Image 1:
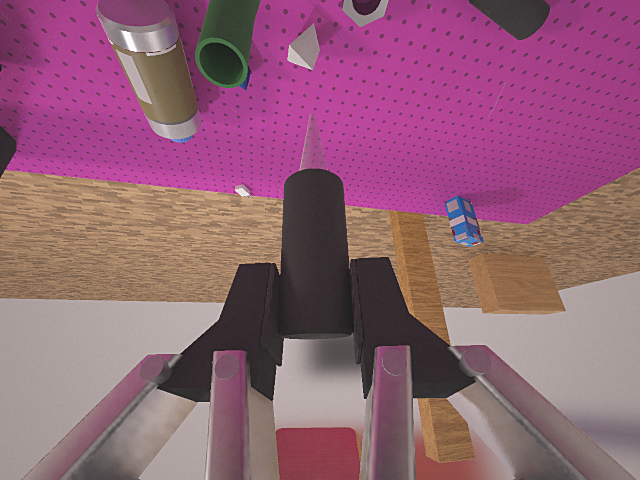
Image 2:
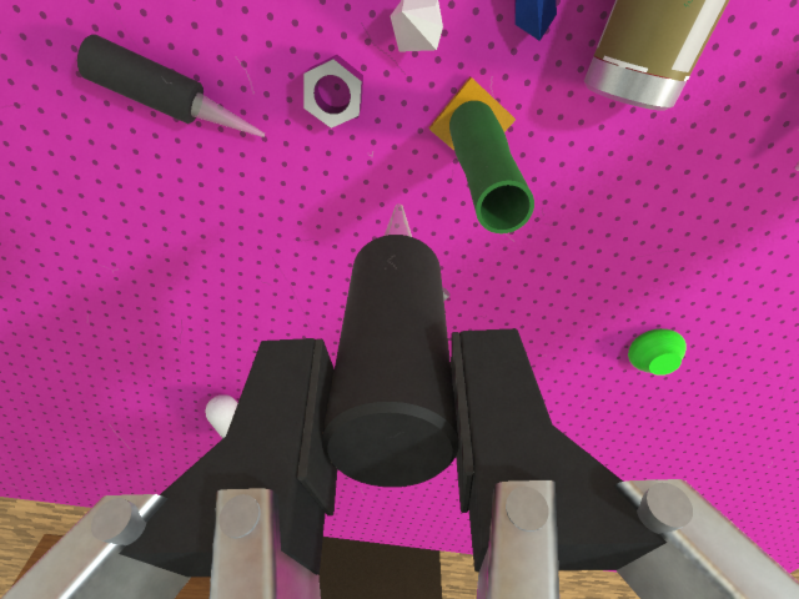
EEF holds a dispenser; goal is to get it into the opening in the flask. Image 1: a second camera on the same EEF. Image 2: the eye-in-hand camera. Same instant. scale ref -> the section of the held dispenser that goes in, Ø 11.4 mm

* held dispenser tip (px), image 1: (312, 115)
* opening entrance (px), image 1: (221, 65)
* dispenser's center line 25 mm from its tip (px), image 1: (313, 167)
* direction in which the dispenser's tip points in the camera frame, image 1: [-0.02, -0.91, 0.42]
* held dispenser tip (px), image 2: (399, 207)
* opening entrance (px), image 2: (505, 208)
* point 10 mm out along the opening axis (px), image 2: (510, 222)
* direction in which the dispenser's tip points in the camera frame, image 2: [0.02, -0.60, 0.80]
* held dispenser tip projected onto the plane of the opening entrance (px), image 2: (399, 182)
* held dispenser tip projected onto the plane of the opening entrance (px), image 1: (312, 84)

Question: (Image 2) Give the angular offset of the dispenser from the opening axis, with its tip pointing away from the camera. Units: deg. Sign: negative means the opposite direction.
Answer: 0

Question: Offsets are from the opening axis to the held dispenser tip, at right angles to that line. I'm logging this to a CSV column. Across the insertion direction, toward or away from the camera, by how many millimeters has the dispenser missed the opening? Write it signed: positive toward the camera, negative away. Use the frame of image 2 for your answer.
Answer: 16.6

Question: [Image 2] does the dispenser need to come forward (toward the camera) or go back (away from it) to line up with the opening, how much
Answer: back, 16.6 mm

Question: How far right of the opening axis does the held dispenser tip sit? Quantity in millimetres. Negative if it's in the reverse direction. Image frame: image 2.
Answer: -31.2

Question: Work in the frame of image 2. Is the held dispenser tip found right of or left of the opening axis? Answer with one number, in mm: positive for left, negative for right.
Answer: 31.2

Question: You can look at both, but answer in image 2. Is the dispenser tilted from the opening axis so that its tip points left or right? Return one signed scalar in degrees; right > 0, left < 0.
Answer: 0
